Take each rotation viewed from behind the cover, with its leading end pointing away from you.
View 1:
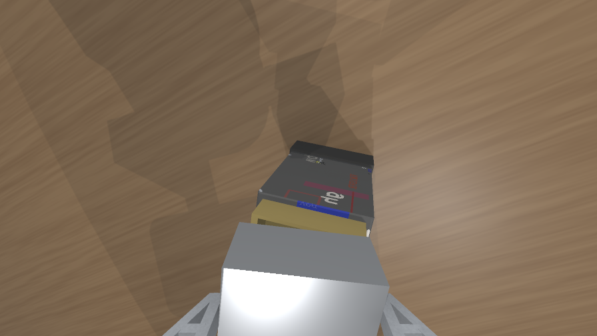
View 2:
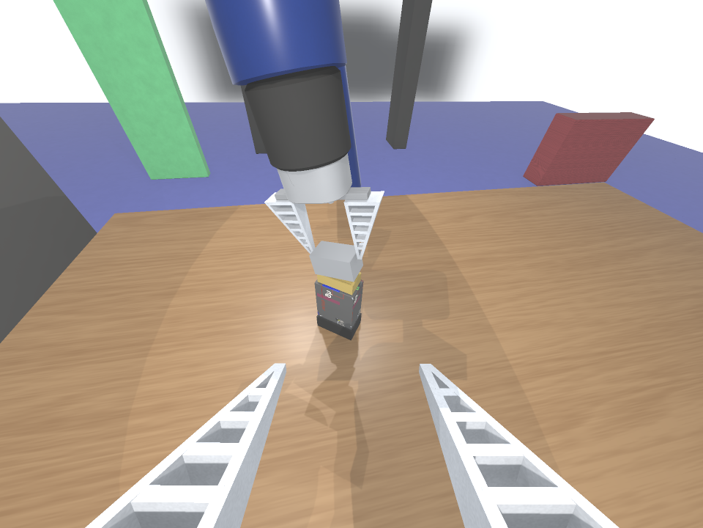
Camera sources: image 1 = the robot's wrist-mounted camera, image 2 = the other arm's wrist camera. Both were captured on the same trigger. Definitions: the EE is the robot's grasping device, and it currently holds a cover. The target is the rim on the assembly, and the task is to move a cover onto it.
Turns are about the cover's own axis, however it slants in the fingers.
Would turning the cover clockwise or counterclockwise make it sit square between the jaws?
Counterclockwise
